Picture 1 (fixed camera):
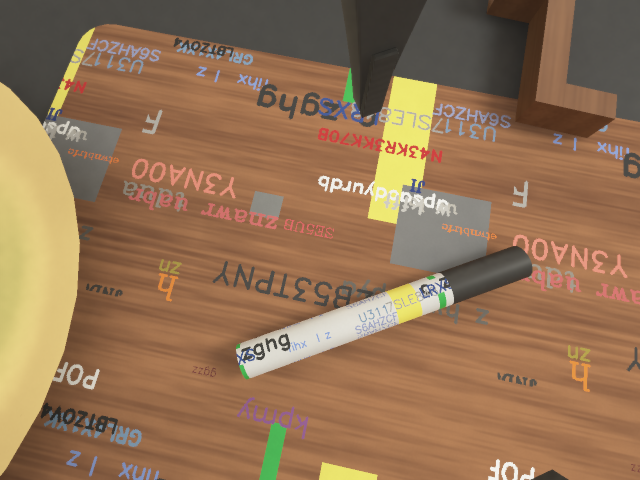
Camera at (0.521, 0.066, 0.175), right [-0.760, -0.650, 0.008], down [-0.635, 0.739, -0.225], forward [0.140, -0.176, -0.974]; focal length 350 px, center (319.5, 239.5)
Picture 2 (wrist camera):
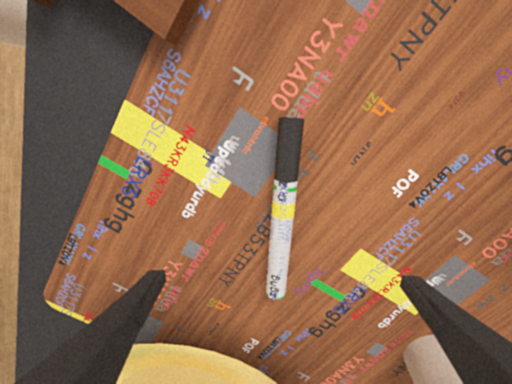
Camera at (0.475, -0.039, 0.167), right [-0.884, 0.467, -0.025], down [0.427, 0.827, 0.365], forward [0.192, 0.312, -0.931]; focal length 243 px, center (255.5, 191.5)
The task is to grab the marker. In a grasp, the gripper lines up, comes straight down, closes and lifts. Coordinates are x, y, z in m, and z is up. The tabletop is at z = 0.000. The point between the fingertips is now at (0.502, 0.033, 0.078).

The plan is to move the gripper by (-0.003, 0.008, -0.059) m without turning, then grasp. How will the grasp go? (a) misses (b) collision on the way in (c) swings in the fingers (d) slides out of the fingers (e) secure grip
a
